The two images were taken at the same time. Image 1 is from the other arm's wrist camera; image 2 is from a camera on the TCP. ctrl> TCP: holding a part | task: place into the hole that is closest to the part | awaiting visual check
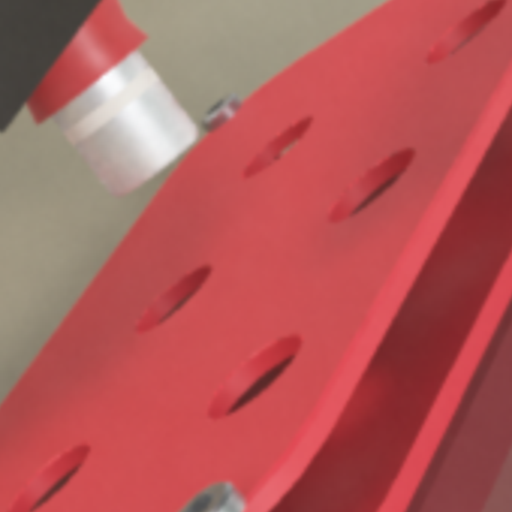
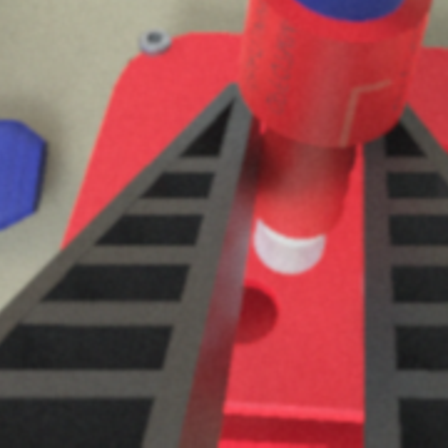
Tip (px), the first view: (157, 165)
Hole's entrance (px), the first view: (253, 376)
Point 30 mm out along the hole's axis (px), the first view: (29, 124)
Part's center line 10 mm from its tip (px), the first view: (87, 75)
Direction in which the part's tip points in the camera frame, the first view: [0.62, 0.77, 0.15]
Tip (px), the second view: (288, 243)
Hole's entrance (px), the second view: (243, 309)
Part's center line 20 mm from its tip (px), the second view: (309, 144)
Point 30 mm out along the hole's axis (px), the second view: (244, 175)
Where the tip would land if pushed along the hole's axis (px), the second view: (284, 326)
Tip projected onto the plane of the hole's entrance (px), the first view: (296, 324)
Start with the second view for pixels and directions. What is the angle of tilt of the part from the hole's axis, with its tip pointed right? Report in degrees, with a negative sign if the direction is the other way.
-6
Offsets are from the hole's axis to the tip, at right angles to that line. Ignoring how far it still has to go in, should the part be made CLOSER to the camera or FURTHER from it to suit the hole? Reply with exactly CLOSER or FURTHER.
FURTHER
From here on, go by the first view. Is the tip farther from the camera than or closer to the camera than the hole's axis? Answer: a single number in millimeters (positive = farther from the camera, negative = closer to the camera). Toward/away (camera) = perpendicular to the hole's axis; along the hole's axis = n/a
3.4
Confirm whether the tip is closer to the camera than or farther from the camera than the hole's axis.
Farther
